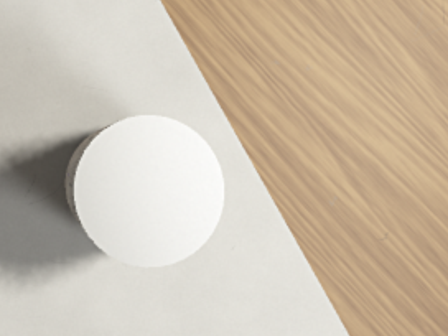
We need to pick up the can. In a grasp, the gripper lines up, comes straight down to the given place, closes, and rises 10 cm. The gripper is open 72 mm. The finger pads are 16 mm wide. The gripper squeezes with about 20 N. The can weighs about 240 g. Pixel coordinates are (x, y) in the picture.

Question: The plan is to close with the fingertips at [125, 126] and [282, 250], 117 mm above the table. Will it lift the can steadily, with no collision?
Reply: No
